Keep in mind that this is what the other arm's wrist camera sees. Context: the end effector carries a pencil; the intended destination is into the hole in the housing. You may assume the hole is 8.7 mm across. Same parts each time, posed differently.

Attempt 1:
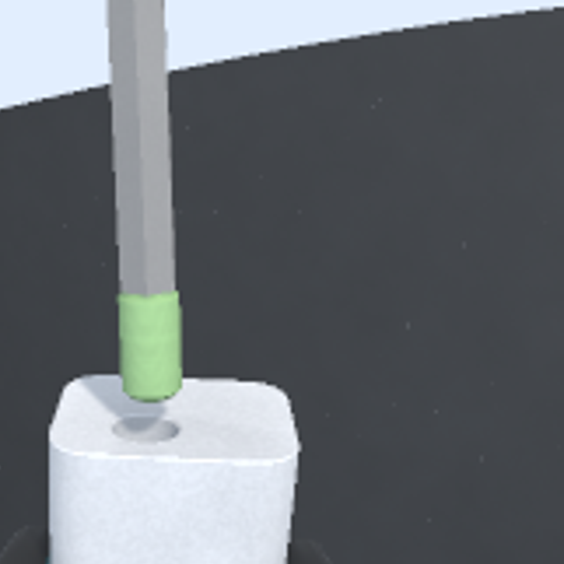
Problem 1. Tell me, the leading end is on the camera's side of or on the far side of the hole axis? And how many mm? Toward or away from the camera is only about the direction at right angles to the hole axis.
2 mm to the far side
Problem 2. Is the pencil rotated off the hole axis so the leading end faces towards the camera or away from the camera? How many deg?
2° towards
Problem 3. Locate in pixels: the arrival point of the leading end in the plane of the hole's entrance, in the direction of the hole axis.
(151, 422)

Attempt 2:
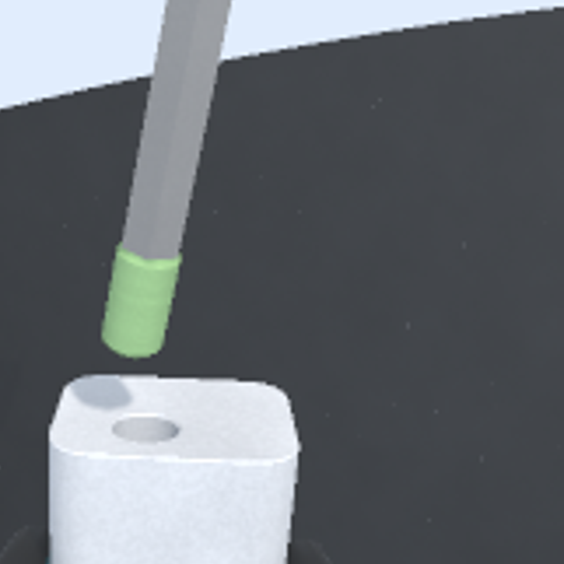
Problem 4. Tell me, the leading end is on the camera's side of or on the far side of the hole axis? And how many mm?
1 mm to the far side
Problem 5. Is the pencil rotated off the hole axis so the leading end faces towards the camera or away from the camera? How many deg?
13° away
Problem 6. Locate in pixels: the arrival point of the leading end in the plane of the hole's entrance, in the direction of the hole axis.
(128, 424)

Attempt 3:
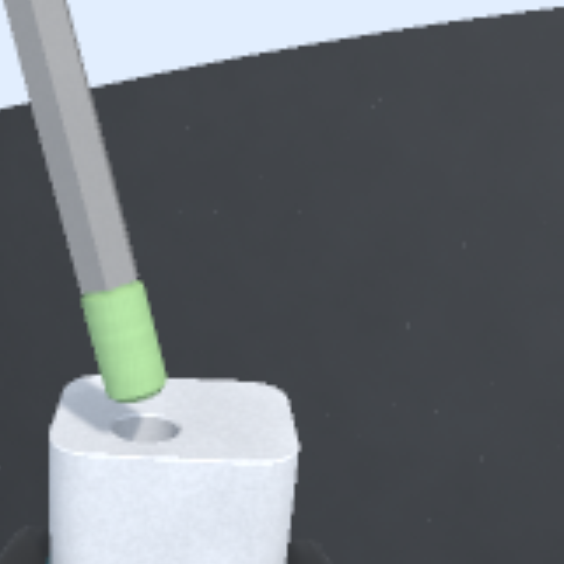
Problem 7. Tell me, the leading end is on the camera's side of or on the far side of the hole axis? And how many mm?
4 mm to the camera's side
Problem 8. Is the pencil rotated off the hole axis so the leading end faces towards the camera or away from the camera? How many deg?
4° towards
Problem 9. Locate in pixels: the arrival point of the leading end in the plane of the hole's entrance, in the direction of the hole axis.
(137, 440)

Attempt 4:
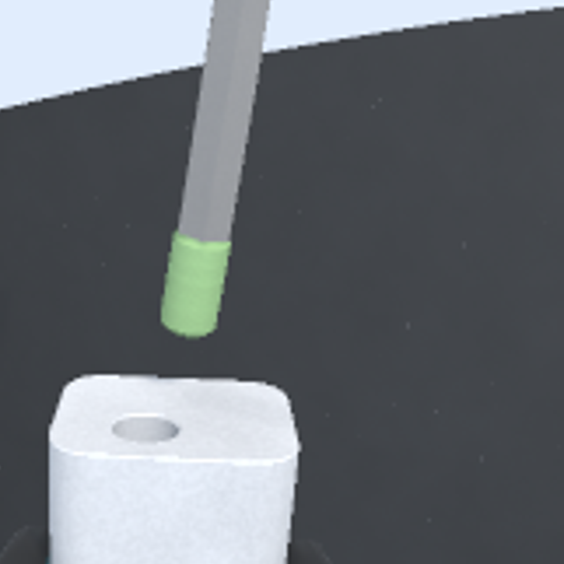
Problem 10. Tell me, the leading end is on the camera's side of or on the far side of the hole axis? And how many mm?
12 mm to the far side
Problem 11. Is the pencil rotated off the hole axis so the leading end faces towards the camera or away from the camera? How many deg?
8° away
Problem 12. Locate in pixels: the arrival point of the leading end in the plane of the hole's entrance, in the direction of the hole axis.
(183, 393)

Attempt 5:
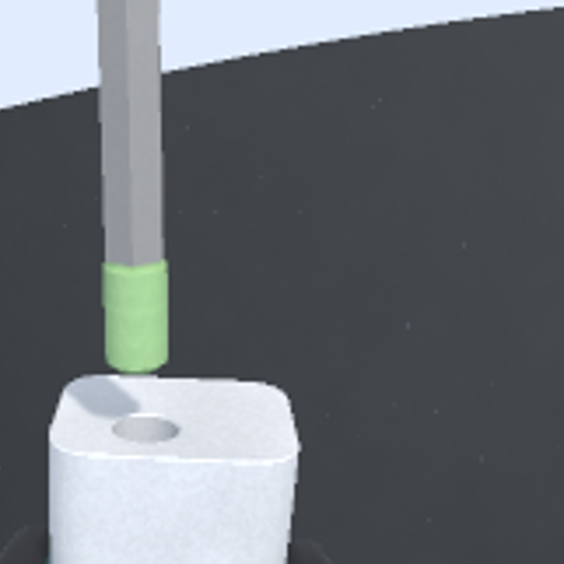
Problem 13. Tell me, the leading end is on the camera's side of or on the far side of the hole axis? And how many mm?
1 mm to the camera's side
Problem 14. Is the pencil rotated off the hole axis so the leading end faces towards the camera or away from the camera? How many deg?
5° away
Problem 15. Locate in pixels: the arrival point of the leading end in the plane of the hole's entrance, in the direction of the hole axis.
(135, 431)
